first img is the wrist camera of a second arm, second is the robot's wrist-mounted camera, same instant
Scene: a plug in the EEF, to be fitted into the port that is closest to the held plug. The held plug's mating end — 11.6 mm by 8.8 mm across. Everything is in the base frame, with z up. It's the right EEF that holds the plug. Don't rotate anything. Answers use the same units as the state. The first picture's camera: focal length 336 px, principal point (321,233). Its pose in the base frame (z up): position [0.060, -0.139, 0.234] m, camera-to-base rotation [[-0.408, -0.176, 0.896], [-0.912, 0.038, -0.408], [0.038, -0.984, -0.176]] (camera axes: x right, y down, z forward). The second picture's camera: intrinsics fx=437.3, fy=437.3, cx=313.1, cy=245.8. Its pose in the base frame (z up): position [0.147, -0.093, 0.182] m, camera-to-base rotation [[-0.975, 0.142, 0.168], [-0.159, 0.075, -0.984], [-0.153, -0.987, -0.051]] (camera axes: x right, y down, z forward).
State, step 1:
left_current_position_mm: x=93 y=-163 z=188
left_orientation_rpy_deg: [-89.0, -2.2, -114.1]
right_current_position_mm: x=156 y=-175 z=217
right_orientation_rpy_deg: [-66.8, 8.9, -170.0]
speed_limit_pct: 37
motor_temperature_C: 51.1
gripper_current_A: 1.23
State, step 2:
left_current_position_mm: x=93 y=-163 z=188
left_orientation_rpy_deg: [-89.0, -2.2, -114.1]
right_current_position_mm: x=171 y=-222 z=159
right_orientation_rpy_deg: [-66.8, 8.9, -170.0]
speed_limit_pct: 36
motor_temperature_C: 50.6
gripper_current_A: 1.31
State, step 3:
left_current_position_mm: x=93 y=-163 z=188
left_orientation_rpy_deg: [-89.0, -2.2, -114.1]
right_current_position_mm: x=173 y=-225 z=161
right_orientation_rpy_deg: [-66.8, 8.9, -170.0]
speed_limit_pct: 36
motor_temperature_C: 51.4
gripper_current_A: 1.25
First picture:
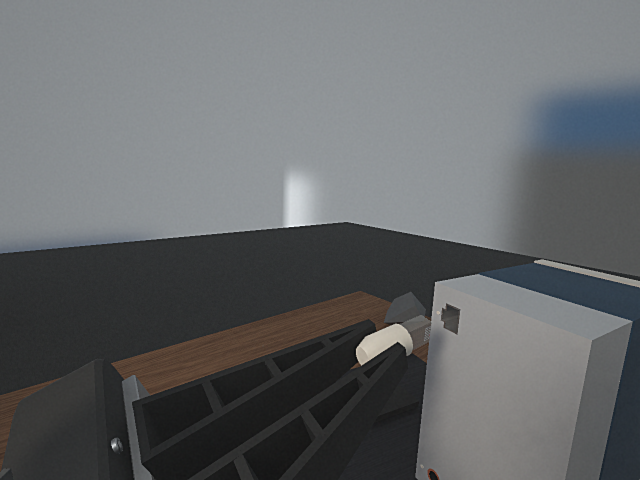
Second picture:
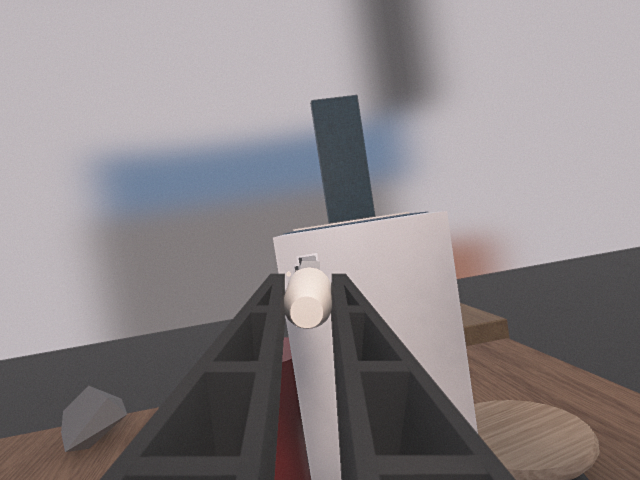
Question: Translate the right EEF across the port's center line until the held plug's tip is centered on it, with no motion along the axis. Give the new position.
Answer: x=175 y=-225 z=161
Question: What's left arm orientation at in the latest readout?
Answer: [-89.0, -2.2, -114.1]
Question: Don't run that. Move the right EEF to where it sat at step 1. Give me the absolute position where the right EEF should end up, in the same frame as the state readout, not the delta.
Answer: x=156 y=-175 z=217
